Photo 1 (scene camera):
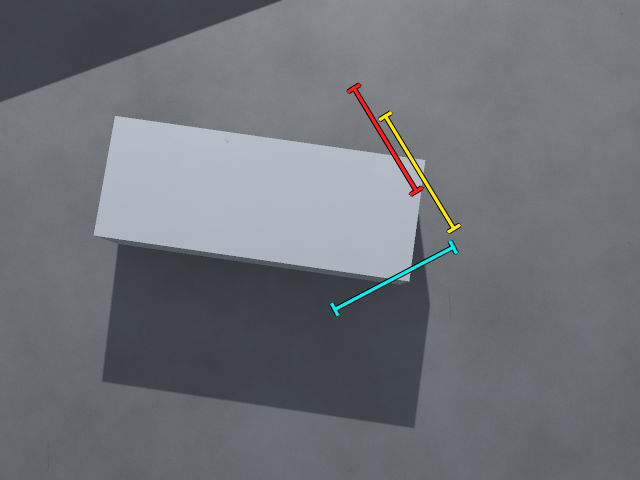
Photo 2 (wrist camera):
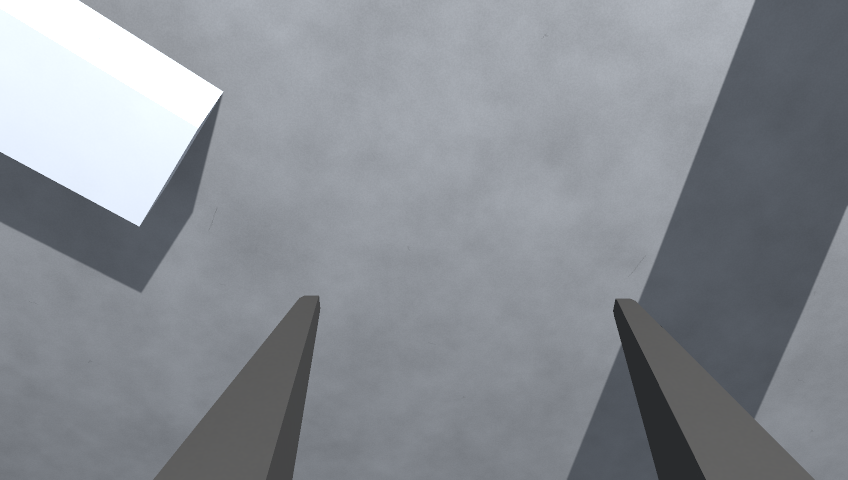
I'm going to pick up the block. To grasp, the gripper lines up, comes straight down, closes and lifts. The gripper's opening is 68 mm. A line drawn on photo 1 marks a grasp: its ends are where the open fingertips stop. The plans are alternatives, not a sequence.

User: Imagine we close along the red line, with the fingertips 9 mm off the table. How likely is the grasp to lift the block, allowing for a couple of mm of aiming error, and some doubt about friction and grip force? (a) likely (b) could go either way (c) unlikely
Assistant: c

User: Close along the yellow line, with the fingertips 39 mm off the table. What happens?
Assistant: It slips out as the fingers close.
